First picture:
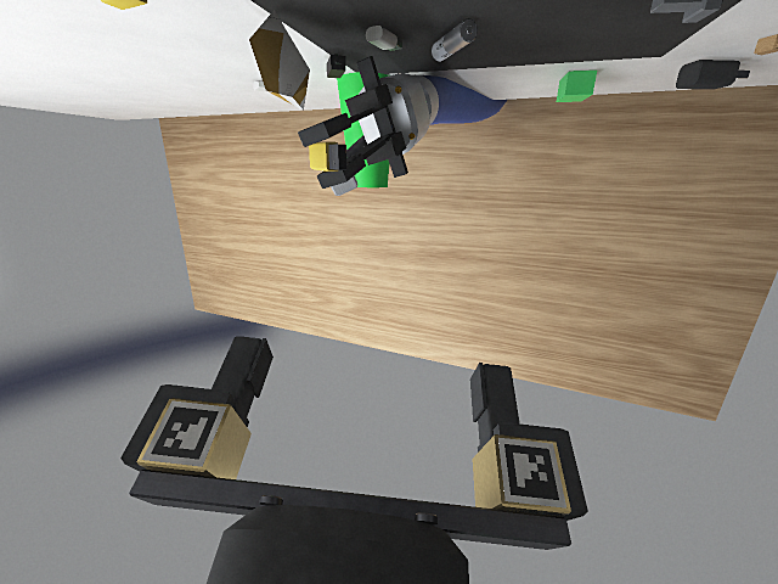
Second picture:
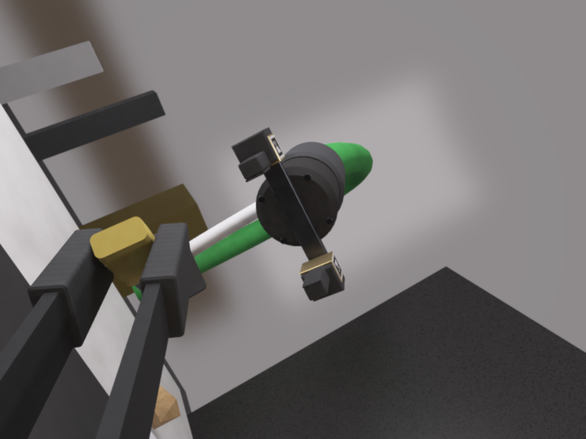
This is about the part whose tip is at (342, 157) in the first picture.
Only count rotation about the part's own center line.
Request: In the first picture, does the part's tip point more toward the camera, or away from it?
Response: toward
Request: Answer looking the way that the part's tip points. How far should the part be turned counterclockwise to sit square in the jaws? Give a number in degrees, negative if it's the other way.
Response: -22
